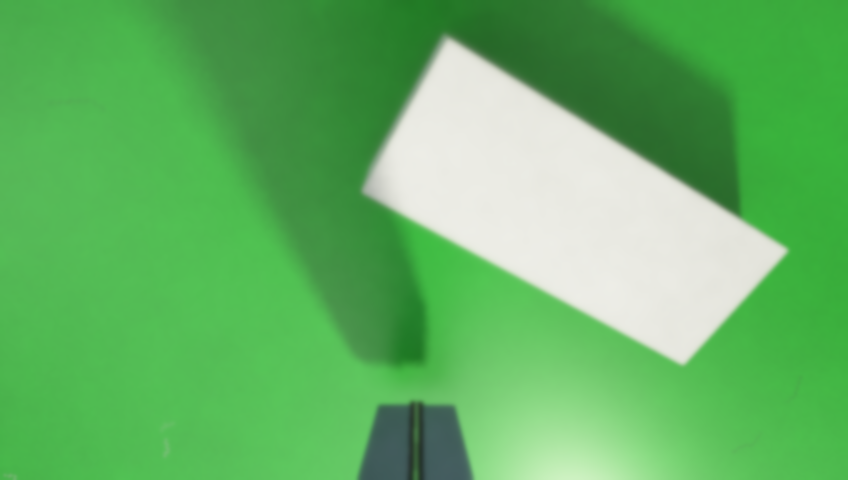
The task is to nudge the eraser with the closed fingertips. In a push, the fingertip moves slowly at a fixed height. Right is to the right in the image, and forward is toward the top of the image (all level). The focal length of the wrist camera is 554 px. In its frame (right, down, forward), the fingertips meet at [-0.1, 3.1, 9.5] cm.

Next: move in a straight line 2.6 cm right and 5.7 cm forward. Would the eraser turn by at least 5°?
Yes.

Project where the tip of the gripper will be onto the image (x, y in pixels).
[609, 75]

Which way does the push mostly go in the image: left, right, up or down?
up

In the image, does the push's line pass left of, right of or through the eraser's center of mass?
Left of it

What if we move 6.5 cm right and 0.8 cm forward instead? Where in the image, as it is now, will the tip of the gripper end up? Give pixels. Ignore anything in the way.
[804, 383]
